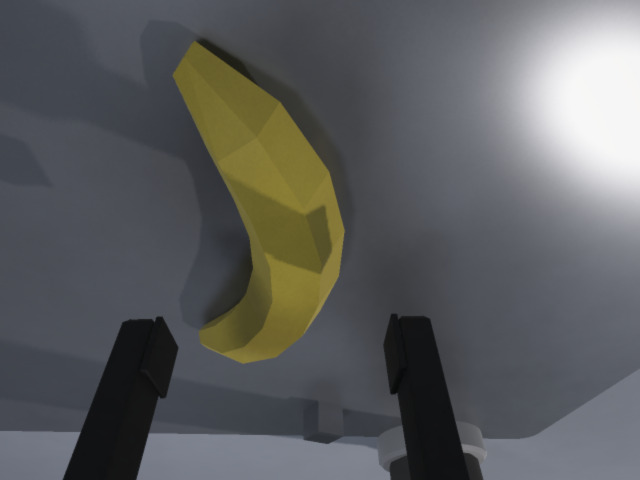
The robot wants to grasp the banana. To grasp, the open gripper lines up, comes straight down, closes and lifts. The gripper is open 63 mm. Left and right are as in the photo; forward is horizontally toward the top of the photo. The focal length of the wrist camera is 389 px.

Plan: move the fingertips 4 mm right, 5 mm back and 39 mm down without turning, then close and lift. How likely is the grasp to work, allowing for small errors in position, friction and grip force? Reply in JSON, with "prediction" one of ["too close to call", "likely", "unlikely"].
{"prediction": "likely"}
